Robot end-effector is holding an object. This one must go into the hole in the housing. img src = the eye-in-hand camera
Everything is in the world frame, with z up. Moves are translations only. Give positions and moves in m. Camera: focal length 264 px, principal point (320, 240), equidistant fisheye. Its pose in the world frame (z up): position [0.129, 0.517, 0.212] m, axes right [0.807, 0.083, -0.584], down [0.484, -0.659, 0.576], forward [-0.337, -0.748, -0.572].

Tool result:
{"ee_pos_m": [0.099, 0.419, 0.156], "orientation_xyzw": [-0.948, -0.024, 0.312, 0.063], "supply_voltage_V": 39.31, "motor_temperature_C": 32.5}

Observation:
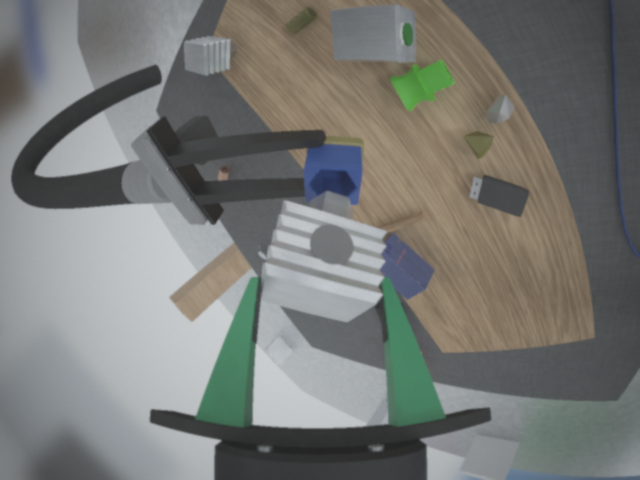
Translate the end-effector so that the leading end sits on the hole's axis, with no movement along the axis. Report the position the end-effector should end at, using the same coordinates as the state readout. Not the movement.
[0.098, 0.421, 0.157]
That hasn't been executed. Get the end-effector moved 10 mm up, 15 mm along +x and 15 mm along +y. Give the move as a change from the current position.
[0.015, 0.015, 0.010]
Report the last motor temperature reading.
32.5 C
